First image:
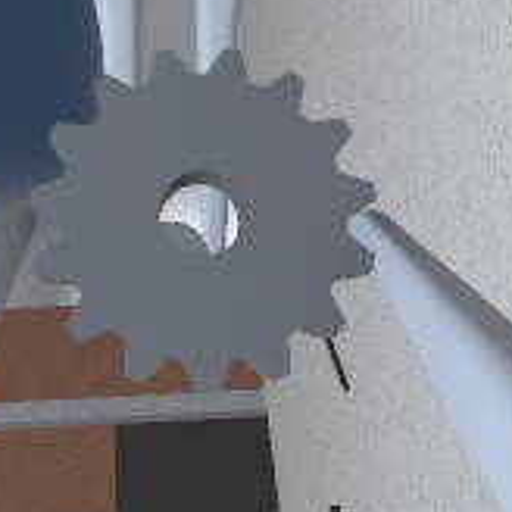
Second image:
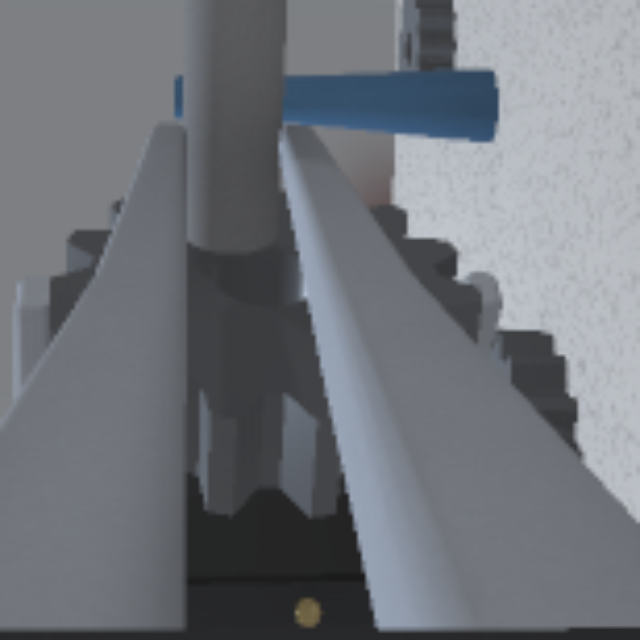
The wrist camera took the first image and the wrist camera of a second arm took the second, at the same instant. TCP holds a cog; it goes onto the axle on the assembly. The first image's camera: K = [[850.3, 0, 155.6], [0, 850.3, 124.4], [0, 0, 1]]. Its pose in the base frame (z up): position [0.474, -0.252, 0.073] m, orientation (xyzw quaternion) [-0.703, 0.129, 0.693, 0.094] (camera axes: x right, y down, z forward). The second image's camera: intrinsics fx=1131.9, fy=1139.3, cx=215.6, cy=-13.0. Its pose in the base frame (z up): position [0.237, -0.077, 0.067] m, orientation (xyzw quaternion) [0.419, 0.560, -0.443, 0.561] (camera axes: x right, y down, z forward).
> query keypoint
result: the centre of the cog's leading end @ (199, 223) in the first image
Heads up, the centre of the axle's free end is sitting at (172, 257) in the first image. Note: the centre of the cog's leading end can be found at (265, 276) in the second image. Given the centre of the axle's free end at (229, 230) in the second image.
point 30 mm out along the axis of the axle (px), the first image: (176, 225)
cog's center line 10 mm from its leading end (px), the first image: (201, 215)
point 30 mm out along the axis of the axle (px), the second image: (224, 411)
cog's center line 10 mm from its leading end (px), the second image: (262, 336)
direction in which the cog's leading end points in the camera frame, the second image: [0.03, -0.95, -0.32]
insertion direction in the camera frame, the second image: [0.02, -0.97, -0.26]
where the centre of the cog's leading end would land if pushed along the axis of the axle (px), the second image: (266, 249)
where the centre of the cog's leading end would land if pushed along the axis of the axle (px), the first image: (197, 227)
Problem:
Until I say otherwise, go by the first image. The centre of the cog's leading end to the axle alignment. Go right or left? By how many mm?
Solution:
left, 5 mm
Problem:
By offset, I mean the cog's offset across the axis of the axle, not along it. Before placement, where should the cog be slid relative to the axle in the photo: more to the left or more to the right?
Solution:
It should be slid more to the left.
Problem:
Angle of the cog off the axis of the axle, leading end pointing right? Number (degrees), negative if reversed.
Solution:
0
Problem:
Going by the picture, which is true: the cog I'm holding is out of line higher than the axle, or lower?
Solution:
higher
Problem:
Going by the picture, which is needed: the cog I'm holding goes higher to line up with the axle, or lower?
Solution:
lower
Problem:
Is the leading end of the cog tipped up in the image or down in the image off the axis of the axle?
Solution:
up
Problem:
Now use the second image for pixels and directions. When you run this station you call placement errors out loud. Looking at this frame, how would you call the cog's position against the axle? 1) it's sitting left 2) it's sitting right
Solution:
2
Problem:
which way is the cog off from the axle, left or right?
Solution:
right
